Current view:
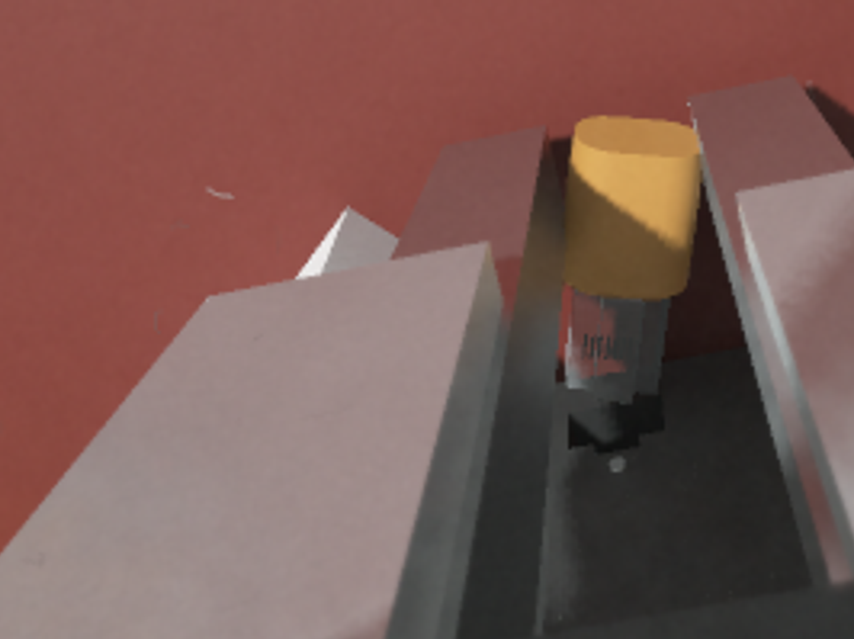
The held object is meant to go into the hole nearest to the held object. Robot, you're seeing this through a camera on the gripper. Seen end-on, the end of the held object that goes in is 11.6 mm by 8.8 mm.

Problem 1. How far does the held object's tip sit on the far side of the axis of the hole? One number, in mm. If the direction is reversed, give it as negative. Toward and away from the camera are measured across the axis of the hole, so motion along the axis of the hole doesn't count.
4.1
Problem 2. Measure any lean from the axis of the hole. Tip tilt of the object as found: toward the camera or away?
As found, the tip is tilted 3° away from the camera.
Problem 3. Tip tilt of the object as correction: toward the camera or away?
As correction, the tip should be tilted 3° toward the camera.
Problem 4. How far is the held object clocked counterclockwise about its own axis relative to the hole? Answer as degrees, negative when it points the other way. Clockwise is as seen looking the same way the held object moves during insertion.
1
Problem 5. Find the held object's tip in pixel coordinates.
[610, 377]
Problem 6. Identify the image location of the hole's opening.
[615, 421]
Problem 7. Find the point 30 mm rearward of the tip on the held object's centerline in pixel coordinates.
[635, 167]
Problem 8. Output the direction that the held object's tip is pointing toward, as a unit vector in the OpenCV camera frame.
[-0.09, 0.93, 0.34]
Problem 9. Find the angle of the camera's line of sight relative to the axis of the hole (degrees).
54 degrees
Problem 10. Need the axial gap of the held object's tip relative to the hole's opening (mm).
3.9 mm
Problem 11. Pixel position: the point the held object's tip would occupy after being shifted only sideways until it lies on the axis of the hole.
[609, 396]
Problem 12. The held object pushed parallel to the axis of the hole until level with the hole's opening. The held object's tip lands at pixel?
[616, 401]
